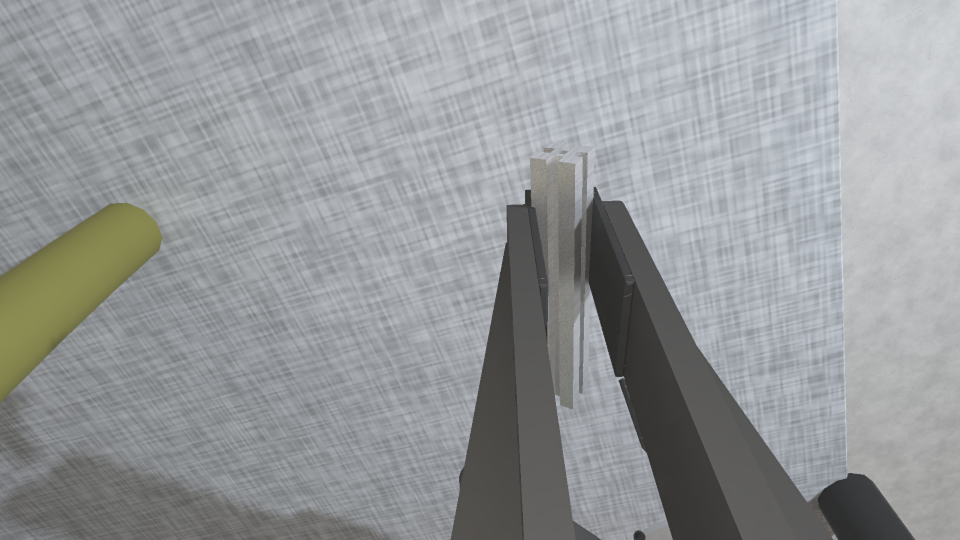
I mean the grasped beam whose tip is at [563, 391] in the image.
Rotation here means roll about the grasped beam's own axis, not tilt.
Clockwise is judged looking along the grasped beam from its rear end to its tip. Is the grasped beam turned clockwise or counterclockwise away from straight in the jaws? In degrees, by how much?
clockwise, 31°
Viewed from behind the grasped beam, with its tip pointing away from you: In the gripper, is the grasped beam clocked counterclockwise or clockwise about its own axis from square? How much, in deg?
clockwise, 31°
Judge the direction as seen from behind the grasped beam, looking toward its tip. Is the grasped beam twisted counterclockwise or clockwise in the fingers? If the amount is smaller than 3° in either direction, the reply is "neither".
clockwise
